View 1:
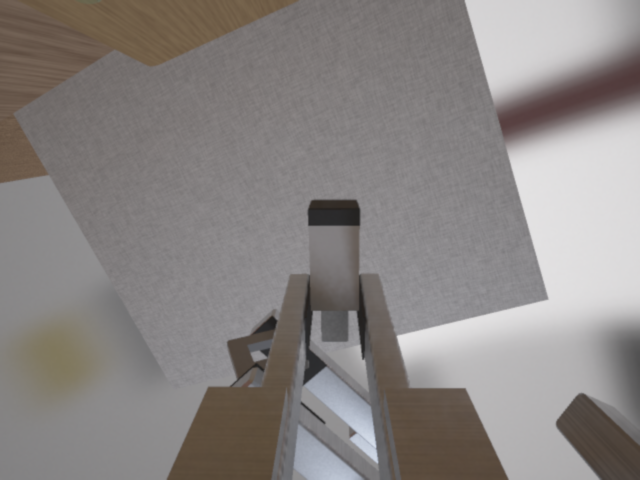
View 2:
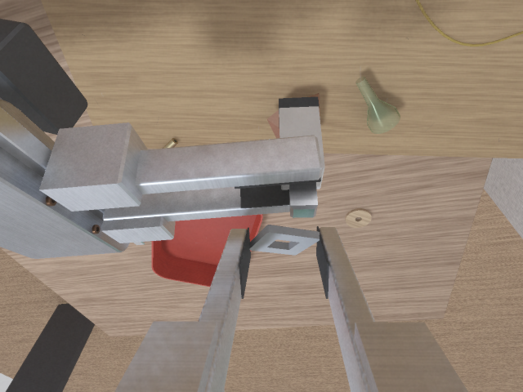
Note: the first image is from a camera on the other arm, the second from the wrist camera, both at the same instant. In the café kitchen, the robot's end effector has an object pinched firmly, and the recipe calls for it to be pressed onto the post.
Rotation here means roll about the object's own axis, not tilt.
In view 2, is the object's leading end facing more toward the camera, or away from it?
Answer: Away
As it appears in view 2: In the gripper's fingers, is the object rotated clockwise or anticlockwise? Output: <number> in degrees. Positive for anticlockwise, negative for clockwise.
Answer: -24.7
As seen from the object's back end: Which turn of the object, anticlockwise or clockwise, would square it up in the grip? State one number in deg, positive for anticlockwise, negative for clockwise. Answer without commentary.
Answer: +24.7
